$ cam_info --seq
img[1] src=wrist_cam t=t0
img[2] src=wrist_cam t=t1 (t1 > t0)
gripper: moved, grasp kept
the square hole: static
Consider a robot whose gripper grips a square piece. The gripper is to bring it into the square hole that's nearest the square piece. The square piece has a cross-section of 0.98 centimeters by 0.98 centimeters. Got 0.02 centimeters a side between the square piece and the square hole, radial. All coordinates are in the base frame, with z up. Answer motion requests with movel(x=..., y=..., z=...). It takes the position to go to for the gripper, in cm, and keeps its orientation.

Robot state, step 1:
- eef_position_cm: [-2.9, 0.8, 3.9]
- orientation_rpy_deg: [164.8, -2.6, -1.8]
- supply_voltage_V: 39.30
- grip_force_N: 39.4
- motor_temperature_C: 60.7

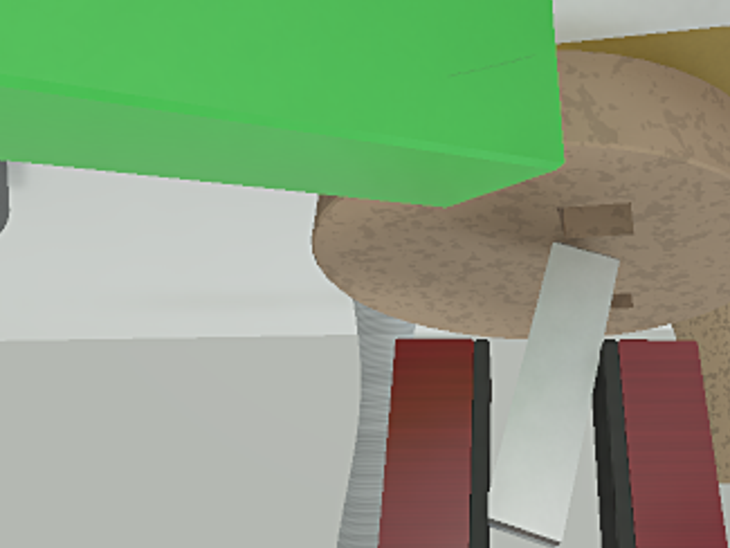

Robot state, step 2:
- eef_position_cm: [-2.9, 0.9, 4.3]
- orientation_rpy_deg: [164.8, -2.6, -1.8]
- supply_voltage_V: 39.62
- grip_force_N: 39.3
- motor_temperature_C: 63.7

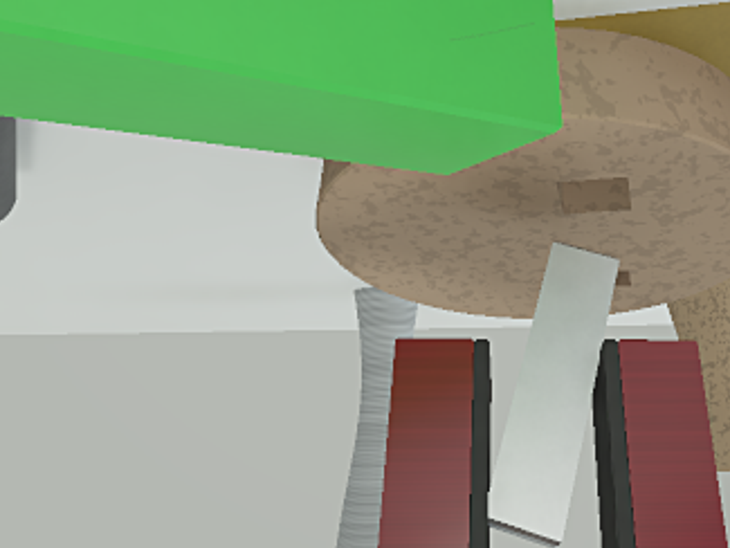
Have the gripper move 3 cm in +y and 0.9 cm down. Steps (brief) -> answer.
Now at [-2.9, 0.9, 4.3]
Move by [0.0, 3.0, -0.9]
x: -2.9 + 0.0 = -2.9
y: 0.9 + 3.0 = 3.9
z: 4.3 - 0.9 = 3.4
=> movel(x=-2.9, y=3.9, z=3.4)
